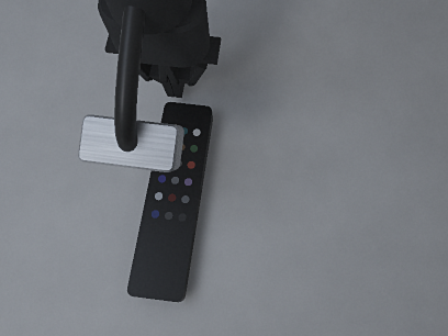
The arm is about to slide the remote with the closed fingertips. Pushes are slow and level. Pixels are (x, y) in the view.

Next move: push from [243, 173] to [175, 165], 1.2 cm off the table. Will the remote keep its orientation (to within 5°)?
No
